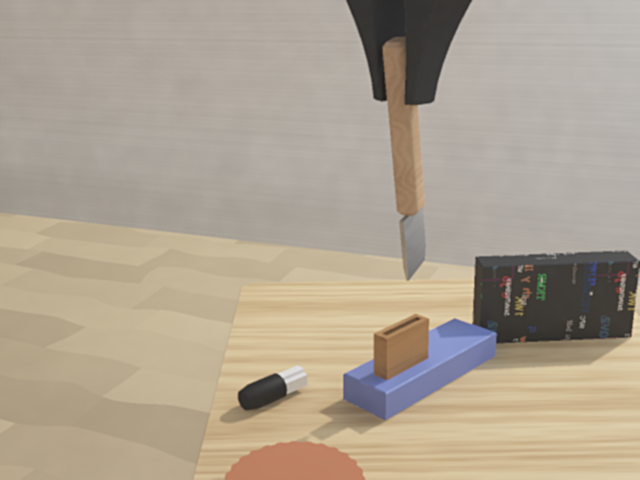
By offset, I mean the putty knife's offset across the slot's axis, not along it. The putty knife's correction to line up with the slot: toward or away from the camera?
Toward
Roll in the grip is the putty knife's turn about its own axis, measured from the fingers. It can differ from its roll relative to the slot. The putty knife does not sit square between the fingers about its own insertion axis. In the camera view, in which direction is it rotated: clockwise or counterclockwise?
Counterclockwise
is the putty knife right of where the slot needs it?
yes
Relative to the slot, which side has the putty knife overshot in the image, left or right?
Right
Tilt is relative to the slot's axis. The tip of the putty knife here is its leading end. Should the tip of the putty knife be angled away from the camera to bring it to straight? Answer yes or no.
no
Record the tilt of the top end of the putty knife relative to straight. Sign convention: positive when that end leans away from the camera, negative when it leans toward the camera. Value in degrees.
-6°
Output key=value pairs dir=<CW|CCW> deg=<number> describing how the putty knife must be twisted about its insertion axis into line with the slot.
dir=CW deg=19
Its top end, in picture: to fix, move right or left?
right
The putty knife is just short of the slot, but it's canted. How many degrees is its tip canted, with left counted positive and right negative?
-5°
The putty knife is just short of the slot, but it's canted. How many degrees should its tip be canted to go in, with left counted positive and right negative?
+5°
